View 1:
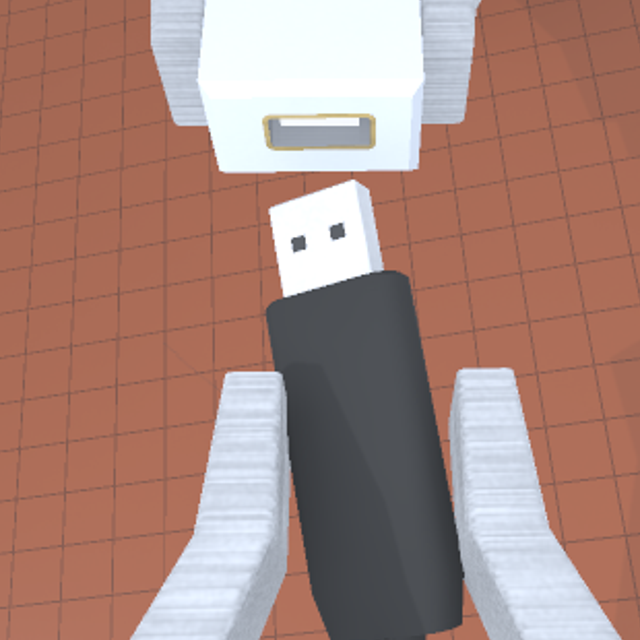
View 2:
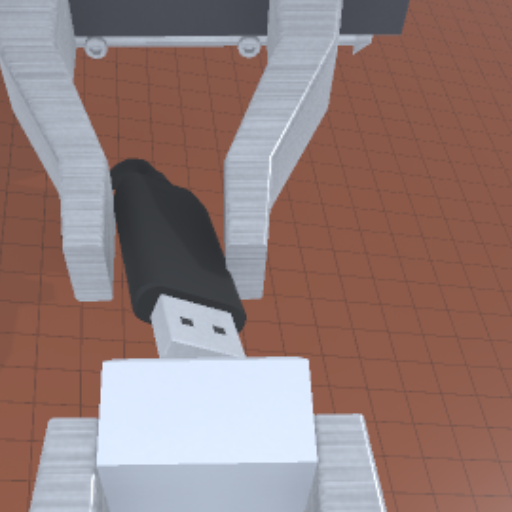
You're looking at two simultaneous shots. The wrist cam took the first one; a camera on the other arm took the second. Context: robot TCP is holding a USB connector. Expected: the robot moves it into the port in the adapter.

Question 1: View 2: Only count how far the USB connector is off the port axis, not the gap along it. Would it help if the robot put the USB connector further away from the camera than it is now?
No

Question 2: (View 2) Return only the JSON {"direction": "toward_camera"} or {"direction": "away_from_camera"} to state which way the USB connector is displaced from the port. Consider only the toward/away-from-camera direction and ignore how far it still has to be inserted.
{"direction": "away_from_camera"}

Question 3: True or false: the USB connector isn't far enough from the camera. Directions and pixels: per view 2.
False

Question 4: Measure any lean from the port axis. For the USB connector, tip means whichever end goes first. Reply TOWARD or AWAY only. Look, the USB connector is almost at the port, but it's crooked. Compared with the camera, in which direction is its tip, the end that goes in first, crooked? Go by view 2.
TOWARD

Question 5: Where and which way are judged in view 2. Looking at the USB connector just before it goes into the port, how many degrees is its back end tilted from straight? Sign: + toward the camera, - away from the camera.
-18.7°

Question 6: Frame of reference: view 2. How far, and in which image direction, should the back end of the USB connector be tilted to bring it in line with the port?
9.1° to the right

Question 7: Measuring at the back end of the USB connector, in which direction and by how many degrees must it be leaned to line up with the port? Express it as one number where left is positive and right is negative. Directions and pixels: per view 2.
-9.1°
